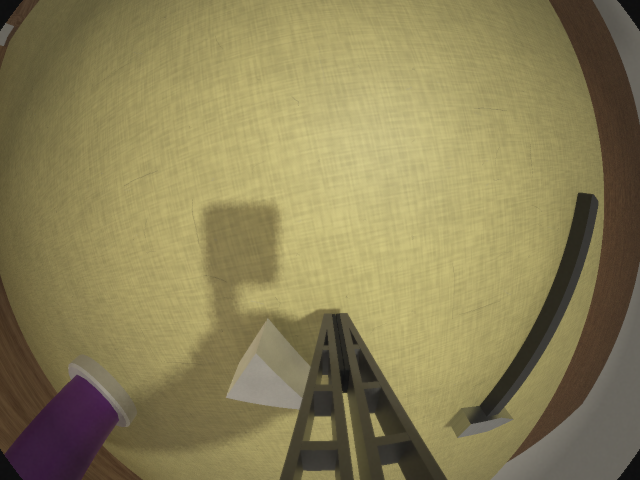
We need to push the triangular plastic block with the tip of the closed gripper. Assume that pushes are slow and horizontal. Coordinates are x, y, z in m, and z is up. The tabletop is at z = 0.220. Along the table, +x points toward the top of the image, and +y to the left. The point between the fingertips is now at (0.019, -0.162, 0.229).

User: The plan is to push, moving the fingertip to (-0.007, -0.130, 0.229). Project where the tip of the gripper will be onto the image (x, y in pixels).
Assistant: (276, 362)

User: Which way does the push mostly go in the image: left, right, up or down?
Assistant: left

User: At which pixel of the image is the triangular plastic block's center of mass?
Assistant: (270, 370)

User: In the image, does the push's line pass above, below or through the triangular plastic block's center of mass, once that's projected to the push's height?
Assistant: Through it

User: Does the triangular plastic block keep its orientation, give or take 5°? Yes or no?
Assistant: Yes

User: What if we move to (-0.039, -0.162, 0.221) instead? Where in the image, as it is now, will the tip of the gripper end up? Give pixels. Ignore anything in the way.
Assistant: (331, 388)

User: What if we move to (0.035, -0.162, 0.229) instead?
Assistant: (336, 296)

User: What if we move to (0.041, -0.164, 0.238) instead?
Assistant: (342, 293)
